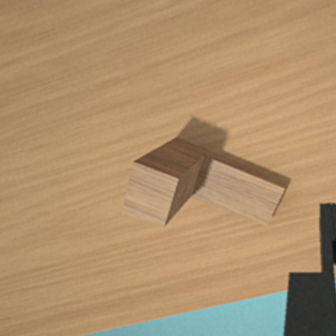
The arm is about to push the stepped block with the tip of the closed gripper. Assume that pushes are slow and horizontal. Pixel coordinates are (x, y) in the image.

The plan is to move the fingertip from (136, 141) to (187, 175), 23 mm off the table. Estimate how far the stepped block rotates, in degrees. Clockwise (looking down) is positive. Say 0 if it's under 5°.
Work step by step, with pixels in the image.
In the image, it goes mostly right.
The center of mass is at (197, 182).
The push's line passes through the center of mass.
Pushing right, through the center of mass, slides it with almost no turn.
Answer: 0
